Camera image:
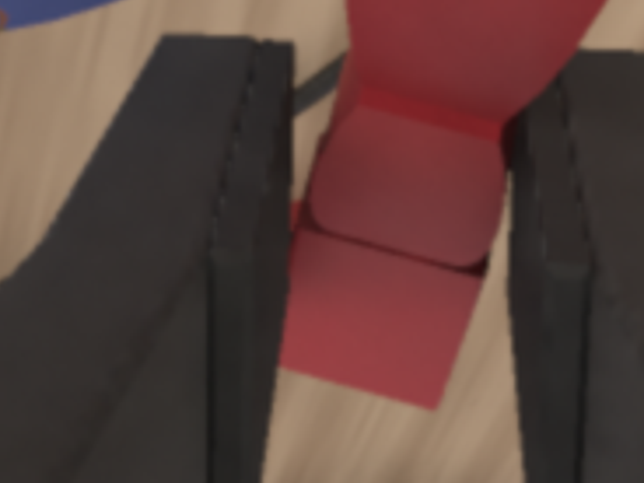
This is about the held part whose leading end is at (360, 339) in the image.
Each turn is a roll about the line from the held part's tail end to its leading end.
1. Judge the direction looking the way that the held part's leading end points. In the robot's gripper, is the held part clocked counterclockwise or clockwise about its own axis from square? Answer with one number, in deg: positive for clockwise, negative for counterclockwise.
9
